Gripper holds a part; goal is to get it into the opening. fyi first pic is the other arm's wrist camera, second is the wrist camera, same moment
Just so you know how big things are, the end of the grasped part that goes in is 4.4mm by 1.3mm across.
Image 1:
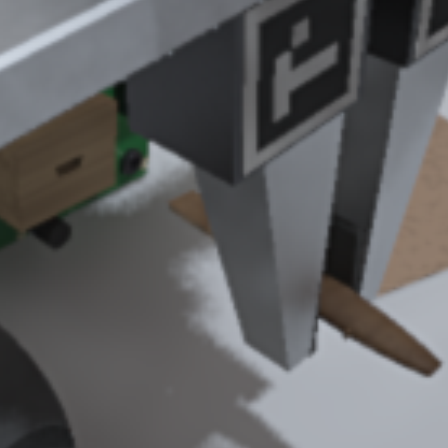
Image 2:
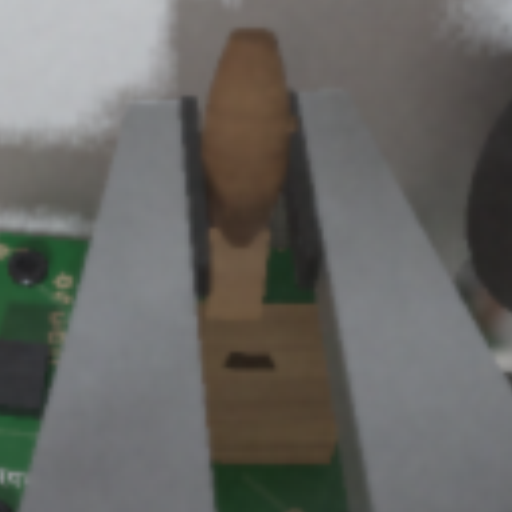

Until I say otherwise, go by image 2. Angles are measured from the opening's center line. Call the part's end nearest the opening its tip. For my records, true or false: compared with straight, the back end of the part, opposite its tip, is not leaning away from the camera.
False

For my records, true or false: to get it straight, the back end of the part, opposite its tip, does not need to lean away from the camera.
True

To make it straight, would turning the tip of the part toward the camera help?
No

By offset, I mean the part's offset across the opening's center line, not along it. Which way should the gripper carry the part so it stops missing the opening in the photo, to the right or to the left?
It should carry it to the right.

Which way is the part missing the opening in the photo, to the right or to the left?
It's missing it to the left.

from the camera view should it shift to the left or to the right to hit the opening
to the right

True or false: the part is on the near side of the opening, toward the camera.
True

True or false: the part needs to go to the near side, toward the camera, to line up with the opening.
False

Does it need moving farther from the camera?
Yes.
